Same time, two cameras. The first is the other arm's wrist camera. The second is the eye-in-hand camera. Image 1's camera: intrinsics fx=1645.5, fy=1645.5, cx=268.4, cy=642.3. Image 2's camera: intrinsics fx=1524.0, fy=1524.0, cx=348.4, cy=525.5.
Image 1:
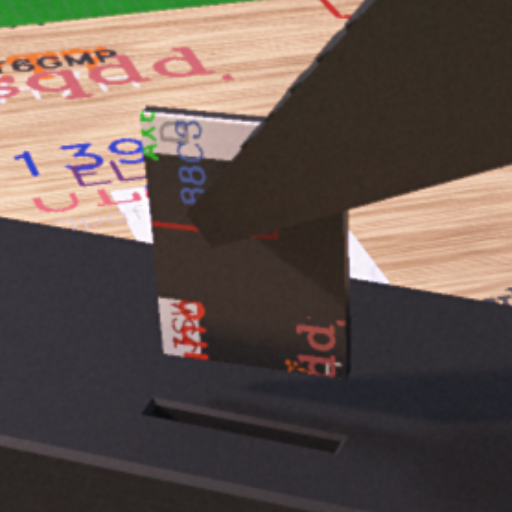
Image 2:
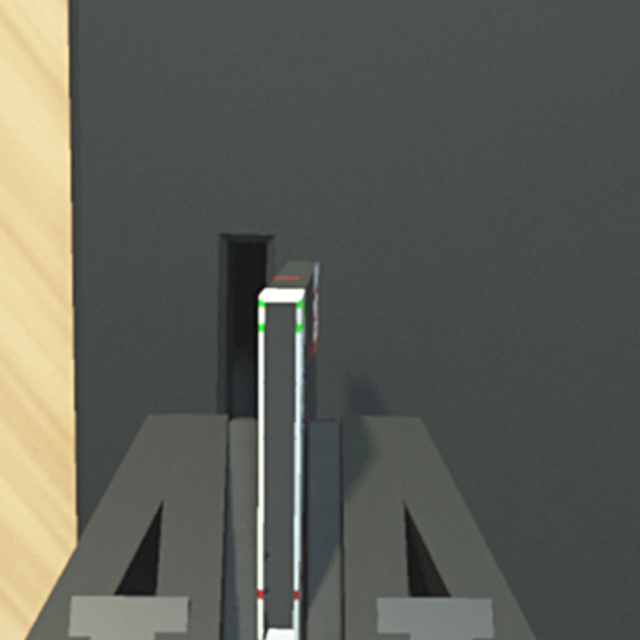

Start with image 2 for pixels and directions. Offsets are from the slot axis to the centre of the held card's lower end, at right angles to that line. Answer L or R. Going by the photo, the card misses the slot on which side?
R
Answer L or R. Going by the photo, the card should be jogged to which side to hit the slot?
L
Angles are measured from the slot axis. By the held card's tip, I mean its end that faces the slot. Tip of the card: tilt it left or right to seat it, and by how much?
Left by 2°
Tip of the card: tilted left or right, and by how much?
Right by 2°
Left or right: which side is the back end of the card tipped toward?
Left
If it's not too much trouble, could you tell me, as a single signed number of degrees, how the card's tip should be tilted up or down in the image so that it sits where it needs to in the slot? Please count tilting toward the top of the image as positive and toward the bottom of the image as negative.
+3°
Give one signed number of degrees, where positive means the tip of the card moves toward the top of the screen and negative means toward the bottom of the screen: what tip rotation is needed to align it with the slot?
3
